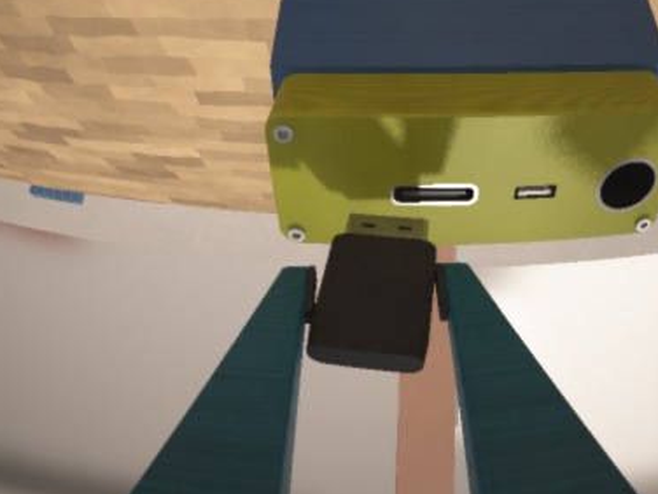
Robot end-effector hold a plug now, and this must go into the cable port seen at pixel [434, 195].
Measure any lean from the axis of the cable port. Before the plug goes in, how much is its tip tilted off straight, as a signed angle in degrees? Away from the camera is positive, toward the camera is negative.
-5°
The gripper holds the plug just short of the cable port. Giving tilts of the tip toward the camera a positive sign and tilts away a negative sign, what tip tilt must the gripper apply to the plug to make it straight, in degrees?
-5°
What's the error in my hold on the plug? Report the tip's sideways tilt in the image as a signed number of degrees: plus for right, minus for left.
6°
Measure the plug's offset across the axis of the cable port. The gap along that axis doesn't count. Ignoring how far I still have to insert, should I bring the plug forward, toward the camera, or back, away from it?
I should bring it forward.
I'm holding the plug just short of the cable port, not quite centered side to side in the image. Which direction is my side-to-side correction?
Rightward.
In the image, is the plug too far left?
Yes
